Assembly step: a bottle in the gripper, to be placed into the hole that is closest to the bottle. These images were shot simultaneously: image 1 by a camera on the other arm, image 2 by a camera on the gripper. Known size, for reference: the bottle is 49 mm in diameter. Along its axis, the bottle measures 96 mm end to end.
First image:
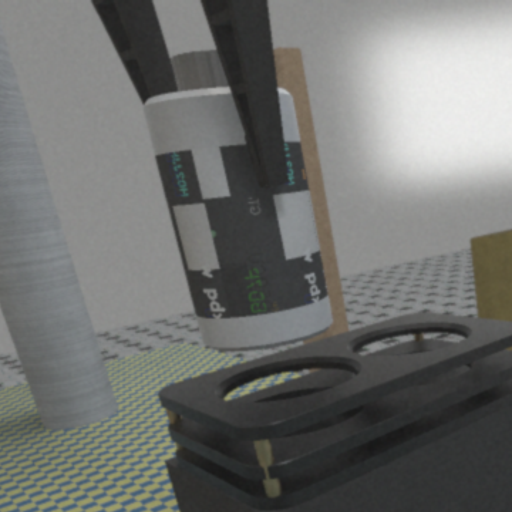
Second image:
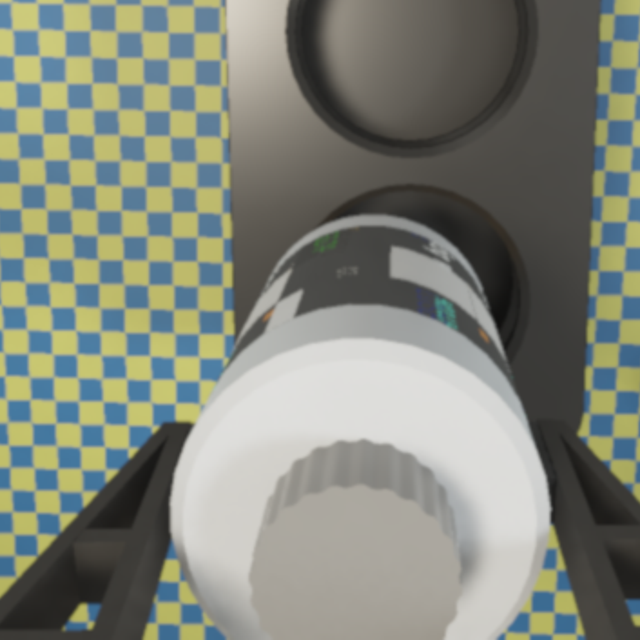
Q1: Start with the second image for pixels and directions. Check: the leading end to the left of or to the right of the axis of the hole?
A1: Left
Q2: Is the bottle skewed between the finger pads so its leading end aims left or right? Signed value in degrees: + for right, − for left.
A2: 2
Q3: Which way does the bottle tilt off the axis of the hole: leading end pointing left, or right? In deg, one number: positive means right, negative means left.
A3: 0
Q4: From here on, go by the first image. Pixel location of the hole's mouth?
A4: (289, 377)
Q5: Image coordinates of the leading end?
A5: (270, 335)
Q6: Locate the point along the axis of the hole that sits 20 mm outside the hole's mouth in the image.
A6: (279, 326)
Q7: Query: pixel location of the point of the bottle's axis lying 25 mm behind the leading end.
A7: (255, 269)
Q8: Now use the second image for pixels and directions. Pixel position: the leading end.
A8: (373, 324)
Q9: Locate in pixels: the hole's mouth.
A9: (409, 303)
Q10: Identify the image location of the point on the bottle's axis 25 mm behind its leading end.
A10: (370, 365)
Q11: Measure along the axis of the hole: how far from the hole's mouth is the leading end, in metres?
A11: 0.0159 m
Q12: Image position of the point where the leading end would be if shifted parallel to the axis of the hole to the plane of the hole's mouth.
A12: (375, 303)
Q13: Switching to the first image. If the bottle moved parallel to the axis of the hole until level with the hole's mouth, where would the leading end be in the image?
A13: (278, 374)
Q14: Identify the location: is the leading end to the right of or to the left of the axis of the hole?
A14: Left
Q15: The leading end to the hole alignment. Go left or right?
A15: Right
